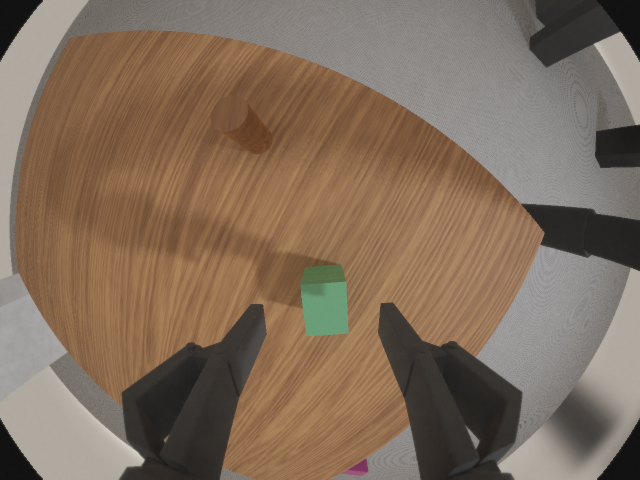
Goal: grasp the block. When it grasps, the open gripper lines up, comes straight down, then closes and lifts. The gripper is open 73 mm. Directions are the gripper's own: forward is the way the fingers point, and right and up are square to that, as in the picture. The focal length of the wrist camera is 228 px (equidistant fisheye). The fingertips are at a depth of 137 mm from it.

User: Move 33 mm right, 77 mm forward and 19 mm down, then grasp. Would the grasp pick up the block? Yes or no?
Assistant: No

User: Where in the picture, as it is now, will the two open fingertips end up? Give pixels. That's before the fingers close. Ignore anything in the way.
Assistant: (318, 299) and (392, 296)
